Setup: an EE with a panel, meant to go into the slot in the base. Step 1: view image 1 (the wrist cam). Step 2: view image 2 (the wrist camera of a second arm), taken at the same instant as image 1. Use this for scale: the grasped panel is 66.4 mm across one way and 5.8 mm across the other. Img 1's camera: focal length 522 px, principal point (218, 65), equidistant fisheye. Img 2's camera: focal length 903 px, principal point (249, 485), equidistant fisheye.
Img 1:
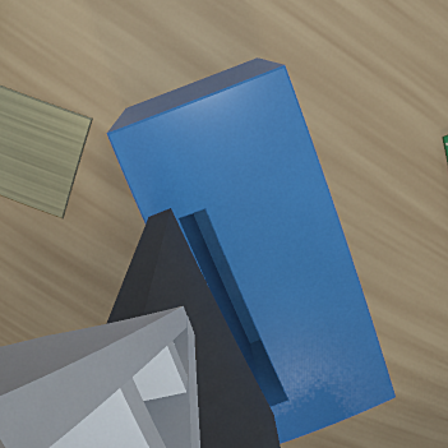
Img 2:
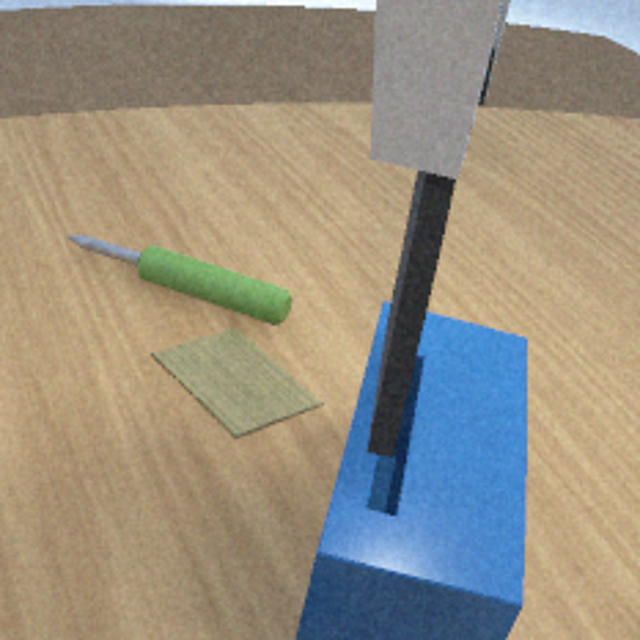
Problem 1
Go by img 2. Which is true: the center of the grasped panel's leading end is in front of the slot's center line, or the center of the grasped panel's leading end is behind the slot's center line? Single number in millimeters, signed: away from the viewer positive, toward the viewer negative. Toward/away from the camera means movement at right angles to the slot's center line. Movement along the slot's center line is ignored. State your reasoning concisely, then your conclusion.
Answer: Img 2: leading end at (389, 381), slot at (399, 423)
Img 1: leading end at (215, 326), slot at (238, 321)
Let g be the gap along the axis, d the offset away from img 2's camera, and s the offset to the right in img 2
s ≈ -5.2 mm
In img 2 it looks 9.6 mm out along the axis: 0.8 g + 0.6 d + 0.01 s = 9.6
In img 1 it looks 0.1 mm out along the axis: 0.53 g - 0.84 d - 0.12 s = 0.1
Solving: g = 7.9 mm, d = 5.6 mm
Answer: 5.6

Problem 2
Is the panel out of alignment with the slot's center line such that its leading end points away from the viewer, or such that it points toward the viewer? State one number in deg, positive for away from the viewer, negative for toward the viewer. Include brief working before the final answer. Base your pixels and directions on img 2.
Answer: If it were straight, the panel would be seen about 56° from end-on
It's seen about 60° from end-on
Its back end leans 60 - 56 = 4° away from the viewer, so its leading end points toward the viewer
Answer: -4

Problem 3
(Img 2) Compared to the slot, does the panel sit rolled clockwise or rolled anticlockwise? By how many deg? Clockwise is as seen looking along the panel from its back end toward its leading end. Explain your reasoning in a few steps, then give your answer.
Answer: Across its leading end, its midline runs from (378, 379) to (400, 383)
Matched to the slot, that would run from (378, 379) to (400, 384)
So it's rolled about 2° anticlockwise
Answer: anticlockwise, 2 deg

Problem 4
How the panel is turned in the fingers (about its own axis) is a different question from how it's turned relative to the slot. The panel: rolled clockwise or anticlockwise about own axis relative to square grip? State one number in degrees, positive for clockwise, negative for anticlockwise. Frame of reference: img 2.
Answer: -6

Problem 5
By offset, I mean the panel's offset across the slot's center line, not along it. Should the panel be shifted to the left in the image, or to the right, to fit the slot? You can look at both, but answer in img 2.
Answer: It should be shifted to the right.

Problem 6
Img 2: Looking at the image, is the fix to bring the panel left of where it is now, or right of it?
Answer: The fix is to bring it right.

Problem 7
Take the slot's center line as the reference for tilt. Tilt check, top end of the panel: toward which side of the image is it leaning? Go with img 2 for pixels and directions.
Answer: Left
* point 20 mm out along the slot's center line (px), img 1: (247, 362)
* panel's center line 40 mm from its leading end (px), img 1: (219, 422)
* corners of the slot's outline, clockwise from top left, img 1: (178, 219), (204, 209), (288, 400), (266, 408)
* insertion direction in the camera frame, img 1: [-0.07, -0.05, 1.00]
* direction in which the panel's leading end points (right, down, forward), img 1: [-0.02, 0.01, 1.00]
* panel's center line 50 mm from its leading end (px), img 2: (428, 197)
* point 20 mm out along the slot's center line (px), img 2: (416, 359)
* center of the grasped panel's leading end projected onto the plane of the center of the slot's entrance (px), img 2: (383, 406)
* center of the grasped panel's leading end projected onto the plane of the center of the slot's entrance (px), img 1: (213, 310)

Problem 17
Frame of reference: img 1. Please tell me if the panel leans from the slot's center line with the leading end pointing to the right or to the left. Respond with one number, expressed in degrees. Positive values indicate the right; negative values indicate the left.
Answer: 2

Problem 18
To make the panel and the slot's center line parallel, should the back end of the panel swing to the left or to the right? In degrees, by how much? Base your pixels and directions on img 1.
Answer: right, 2 deg

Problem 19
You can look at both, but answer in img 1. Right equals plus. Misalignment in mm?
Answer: -6.1 mm

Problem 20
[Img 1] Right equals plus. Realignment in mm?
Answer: 6.1 mm
